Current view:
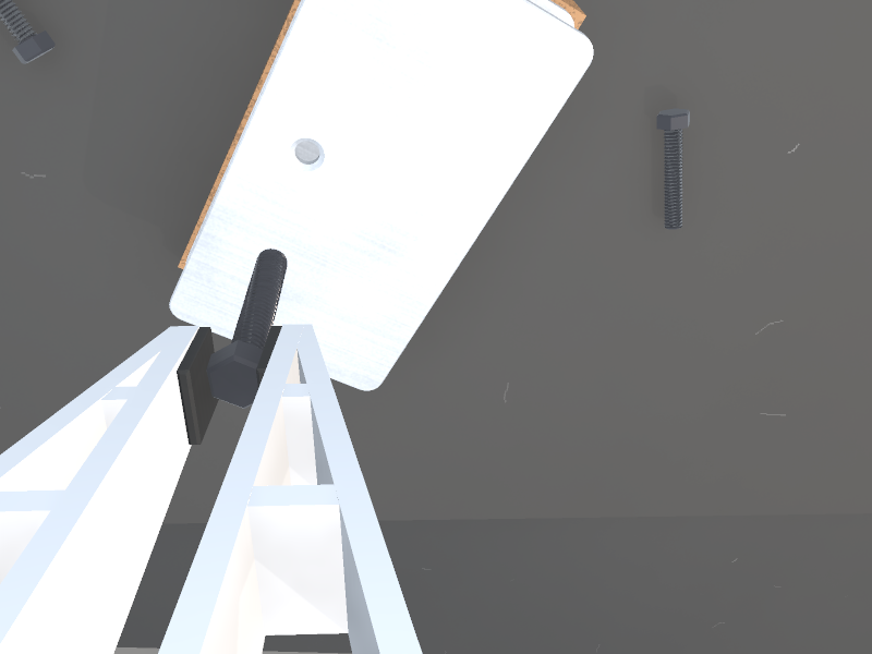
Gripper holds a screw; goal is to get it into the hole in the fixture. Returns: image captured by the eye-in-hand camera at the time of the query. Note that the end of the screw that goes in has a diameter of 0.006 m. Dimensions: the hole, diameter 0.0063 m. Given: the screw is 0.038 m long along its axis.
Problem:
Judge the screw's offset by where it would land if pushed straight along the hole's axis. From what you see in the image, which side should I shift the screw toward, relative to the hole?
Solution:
The right
